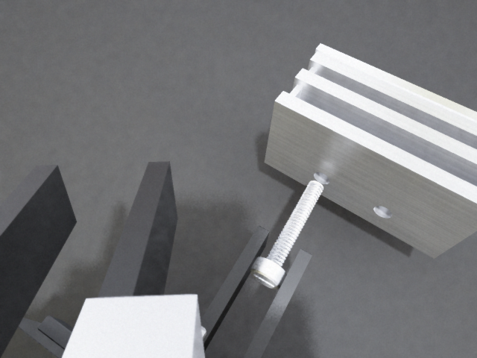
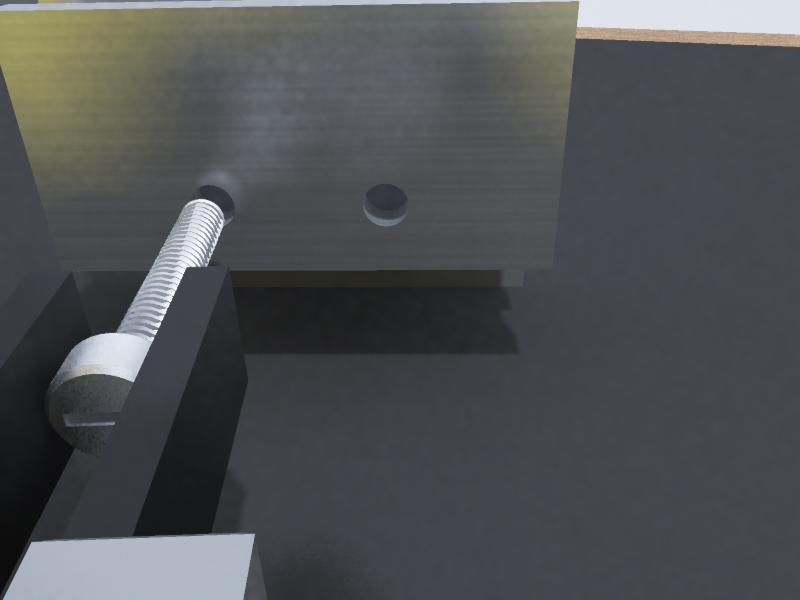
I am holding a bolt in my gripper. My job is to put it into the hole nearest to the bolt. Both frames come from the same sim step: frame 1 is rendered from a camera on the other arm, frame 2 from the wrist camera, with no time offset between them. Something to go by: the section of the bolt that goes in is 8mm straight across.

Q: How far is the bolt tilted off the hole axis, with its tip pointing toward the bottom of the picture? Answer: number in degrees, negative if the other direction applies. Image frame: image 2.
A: -1
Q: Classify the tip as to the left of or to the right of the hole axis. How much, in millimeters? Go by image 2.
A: Left, 0.2 mm
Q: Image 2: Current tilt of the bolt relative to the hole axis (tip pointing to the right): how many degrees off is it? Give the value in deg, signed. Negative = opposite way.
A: -3
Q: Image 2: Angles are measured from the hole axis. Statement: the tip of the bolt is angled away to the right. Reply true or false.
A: false
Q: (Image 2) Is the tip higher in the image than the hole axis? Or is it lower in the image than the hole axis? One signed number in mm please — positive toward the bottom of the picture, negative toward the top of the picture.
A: -0.1
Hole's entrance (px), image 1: [321, 178]
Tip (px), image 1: [316, 185]
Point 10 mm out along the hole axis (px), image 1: [312, 192]
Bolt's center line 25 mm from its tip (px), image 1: [294, 224]
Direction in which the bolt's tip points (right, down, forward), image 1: [0.51, -0.74, 0.44]
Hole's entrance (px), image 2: [212, 206]
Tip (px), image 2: [203, 217]
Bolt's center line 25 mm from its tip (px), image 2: [170, 287]
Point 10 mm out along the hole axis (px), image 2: [197, 228]
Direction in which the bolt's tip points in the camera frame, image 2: [-0.03, -0.53, 0.85]
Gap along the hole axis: 5.4 mm
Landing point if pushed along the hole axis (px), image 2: [211, 206]
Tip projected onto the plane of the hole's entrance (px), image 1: [321, 178]
